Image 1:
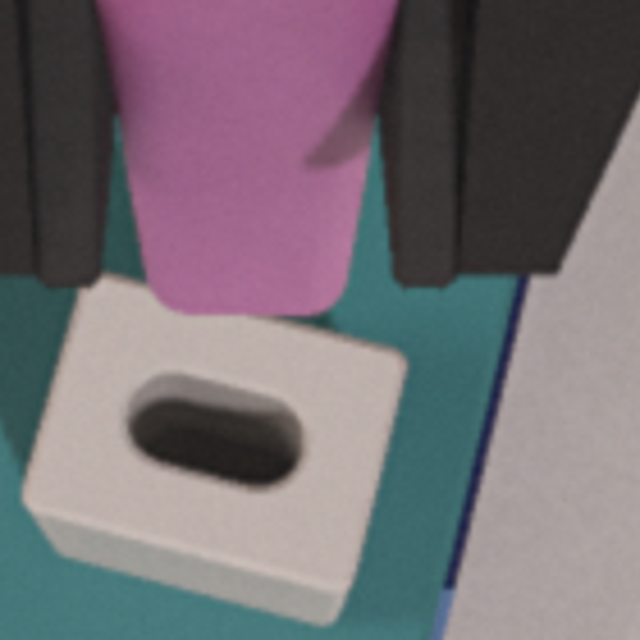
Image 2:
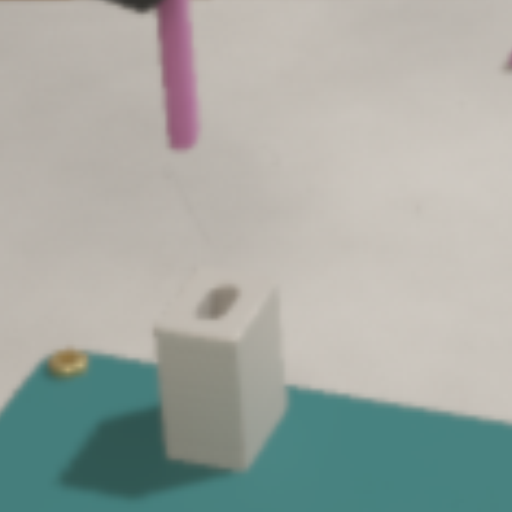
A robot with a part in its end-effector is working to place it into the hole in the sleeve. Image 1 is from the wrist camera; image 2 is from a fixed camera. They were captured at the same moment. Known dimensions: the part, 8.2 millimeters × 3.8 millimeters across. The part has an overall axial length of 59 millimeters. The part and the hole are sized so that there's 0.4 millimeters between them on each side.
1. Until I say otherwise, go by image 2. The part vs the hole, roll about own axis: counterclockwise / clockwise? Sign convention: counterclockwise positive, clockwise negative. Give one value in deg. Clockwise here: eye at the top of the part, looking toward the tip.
+15
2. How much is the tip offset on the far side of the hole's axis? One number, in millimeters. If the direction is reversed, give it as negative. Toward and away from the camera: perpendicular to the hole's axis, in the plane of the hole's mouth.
+2.0
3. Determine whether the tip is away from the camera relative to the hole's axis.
yes
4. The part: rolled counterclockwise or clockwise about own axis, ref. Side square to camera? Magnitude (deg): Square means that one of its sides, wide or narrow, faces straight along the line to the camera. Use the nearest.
Can't tell exactly from this view: somewhere between 34° clockwise and 2° clockwise. I'd look again from closer, or from another side.
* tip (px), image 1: [246, 269]
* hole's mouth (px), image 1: [215, 428]
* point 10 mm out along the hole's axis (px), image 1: [212, 395]
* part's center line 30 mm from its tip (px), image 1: [246, 58]
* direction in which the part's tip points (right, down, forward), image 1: [0.00, 0.27, 0.96]
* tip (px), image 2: [184, 136]
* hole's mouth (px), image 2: [216, 301]
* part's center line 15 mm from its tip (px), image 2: [175, 36]
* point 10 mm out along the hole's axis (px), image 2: [210, 240]
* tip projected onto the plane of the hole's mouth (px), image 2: [198, 295]
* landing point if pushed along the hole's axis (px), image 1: [246, 375]
